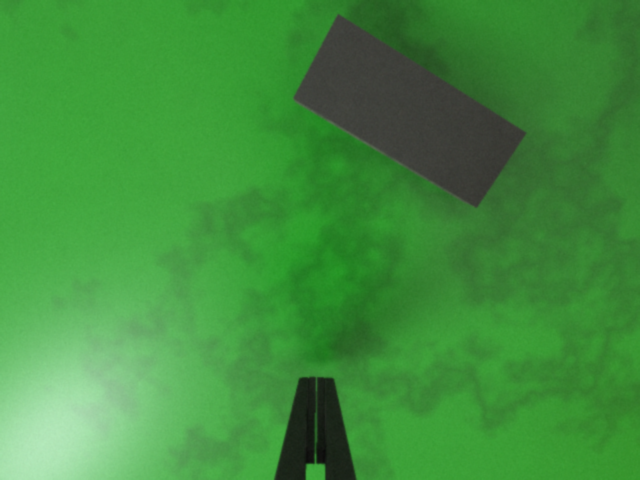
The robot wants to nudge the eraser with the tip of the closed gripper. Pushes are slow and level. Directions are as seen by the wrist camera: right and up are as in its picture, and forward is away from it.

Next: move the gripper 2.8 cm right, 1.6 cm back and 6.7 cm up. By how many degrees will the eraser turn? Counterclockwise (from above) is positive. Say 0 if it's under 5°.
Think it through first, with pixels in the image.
The push goes from [316, 383] to [434, 124].
In the image, it goes mostly up.
The center of mass is at [406, 116].
The push's line passes right of the center of mass.
Pushing up, right of the center of mass, turns it counterclockwise.
Answer: 28

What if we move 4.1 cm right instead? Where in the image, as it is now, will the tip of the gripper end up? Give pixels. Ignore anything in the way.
[466, 383]
